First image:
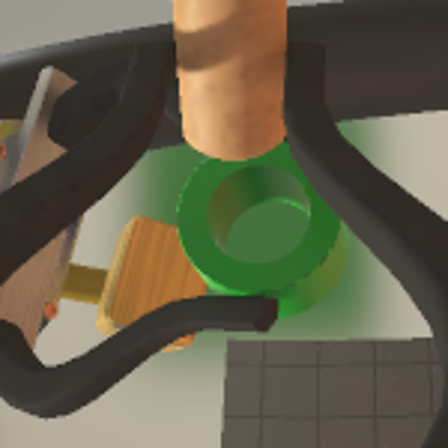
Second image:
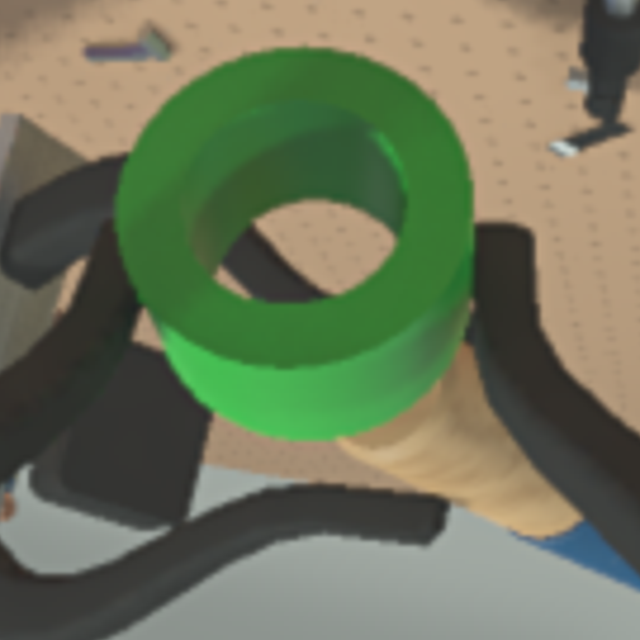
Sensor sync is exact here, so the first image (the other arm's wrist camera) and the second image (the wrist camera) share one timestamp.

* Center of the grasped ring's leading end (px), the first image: (258, 213)
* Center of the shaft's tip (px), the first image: (235, 133)
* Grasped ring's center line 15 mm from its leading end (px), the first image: (268, 237)
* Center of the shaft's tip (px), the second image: (384, 384)
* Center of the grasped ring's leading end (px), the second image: (312, 291)
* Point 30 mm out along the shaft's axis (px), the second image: (222, 291)
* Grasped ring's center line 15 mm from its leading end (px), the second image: (299, 227)
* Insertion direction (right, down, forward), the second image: [0.49, 0.42, 0.77]
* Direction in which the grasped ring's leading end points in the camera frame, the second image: [-0.03, 0.46, 0.89]
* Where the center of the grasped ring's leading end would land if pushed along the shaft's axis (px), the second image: (430, 362)
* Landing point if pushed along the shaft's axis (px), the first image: (253, 115)
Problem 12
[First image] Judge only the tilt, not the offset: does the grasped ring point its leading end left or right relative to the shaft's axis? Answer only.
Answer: Left
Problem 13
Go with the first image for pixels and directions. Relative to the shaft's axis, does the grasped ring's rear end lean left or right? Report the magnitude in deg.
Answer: 8 degrees right
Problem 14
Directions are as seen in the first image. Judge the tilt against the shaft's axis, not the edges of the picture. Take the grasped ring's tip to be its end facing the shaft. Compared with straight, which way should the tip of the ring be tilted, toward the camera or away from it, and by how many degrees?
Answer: Away from the camera, 30°
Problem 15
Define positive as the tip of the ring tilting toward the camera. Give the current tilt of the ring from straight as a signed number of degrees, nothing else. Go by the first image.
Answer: 30
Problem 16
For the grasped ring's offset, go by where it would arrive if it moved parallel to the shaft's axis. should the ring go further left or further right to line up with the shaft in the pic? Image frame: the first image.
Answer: further left
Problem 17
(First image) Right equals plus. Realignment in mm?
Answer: -3.4 mm
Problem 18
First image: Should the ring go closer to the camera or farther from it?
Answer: Closer
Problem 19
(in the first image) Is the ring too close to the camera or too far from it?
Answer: Too far
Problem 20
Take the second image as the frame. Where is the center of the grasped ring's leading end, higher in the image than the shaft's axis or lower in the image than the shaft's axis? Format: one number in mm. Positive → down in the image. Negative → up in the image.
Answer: -4.8
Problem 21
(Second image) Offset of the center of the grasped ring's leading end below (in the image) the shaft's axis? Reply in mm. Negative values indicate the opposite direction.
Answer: -4.8
